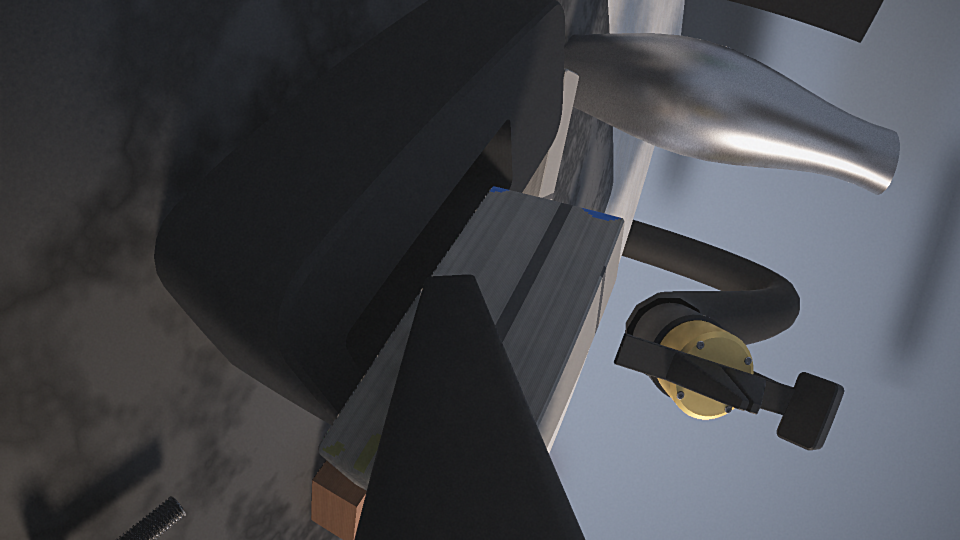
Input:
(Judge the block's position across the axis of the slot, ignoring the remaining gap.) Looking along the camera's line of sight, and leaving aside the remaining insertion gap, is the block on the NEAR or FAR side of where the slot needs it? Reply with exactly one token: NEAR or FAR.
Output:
NEAR
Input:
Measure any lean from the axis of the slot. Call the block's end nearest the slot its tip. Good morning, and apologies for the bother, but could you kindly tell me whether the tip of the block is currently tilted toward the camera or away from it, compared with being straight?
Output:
Away
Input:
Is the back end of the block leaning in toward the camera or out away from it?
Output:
toward
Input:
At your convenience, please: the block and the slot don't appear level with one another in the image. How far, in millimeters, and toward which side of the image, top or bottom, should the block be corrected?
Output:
Toward the top, 13 mm
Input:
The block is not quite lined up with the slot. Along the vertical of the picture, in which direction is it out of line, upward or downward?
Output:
Downward
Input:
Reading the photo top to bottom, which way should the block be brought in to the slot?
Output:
Toward the top
